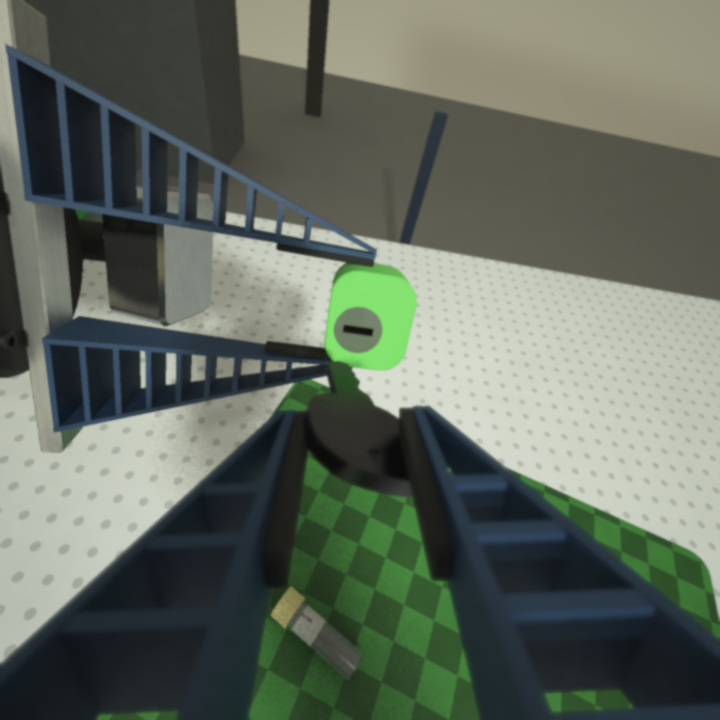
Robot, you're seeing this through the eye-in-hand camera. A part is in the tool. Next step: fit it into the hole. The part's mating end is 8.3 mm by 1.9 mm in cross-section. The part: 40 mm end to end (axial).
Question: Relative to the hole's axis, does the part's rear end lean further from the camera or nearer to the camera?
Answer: further
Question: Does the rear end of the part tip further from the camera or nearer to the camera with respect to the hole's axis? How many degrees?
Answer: further, 1.5°
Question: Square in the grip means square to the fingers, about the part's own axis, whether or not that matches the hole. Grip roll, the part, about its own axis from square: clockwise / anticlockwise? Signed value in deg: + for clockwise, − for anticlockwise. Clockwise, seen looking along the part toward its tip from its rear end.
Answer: 26.5
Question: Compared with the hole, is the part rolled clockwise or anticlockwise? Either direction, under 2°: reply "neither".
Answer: clockwise
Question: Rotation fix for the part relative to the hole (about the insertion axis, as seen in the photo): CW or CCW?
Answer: CCW
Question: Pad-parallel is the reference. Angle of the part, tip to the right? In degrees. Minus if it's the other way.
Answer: -9.0
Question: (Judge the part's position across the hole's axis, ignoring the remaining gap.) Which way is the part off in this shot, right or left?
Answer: It's off to the left.
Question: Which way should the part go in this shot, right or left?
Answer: It should go right.
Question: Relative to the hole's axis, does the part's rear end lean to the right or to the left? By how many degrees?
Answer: right, 9.0°
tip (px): [341, 365]
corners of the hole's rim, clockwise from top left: [343, 324], [373, 328], [372, 336], [342, 332]
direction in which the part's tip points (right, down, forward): [-0.19, -0.40, 0.90]
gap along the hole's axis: 25.2 mm
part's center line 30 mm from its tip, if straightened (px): [339, 441]
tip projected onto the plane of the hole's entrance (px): [343, 330]
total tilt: 9.2°
